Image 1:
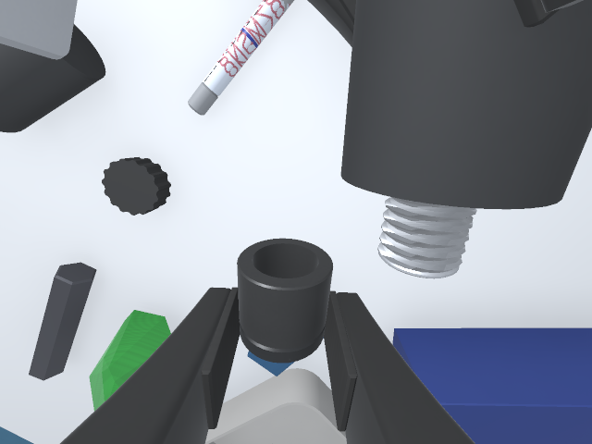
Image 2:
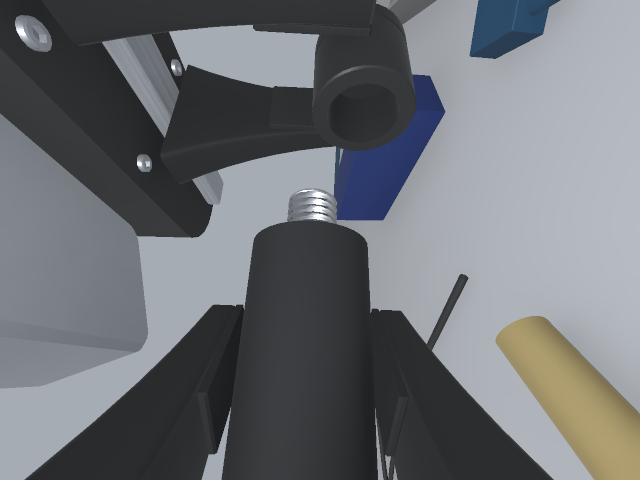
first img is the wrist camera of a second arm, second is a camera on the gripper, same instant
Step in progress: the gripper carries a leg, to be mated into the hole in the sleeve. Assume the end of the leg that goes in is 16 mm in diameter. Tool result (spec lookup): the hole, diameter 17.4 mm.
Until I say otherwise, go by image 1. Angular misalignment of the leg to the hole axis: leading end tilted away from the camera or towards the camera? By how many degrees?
Away, 1 degree
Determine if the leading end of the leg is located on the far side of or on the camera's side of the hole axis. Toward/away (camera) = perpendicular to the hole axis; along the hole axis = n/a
Camera's side
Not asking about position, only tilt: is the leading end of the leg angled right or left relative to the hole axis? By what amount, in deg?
Right, 3 degrees
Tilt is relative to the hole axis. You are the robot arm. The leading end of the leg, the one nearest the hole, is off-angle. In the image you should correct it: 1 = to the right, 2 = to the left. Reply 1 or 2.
2
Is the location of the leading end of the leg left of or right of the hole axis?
Right
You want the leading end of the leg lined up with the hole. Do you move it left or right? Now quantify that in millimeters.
Left, 29 mm
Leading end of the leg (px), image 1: [415, 258]
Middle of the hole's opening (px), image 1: [285, 258]
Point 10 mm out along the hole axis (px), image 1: [287, 223]
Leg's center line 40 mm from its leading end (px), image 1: [467, 24]
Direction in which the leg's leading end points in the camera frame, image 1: [0.00, 0.92, 0.38]
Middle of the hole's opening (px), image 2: [362, 116]
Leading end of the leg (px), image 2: [312, 201]
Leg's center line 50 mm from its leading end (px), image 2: [305, 372]
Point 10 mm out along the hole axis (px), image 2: [364, 148]
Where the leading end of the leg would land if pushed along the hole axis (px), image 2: [313, 180]
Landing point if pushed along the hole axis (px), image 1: [406, 290]
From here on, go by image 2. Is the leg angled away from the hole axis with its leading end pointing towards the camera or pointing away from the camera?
Away
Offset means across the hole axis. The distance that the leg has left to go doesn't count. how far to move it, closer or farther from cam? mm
closer, 26 mm
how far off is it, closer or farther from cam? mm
farther, 26 mm
